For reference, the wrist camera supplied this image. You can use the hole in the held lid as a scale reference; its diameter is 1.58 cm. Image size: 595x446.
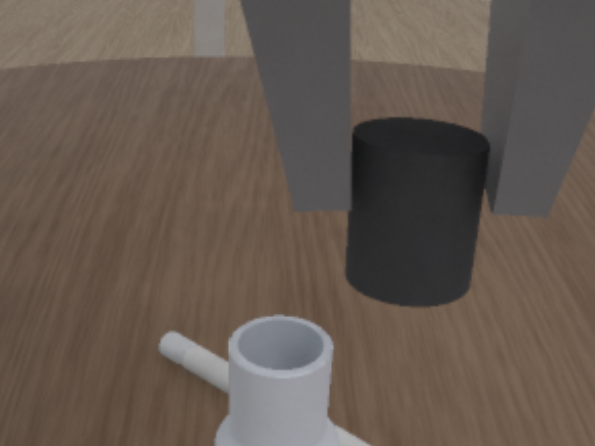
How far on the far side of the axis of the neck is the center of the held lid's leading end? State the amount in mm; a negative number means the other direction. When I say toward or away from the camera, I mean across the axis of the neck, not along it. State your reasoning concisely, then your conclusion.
Leading end at [407, 278], neck at [280, 343]
Gap along the axis ≈ 8.4 mm
Pushed straight on, it lands at [400, 324]
Its miss has a component of 31.0 px away from the camera
Scale that way ≈ 3.81 px/mm
Offset = 31.0 / 3.81 = 8.1 mm
Answer: 8.1

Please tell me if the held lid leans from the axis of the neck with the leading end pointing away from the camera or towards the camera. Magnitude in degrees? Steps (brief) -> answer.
If it were straight, the held lid would be seen about 59° from end-on
It's seen about 64° from end-on
Its back end leans 64 - 59 = 5° away from the camera, so its leading end points towards the camera
Answer: Towards, 5°
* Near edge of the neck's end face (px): [274, 375]
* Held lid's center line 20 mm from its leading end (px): [420, 151]
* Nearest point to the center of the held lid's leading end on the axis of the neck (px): [282, 295]
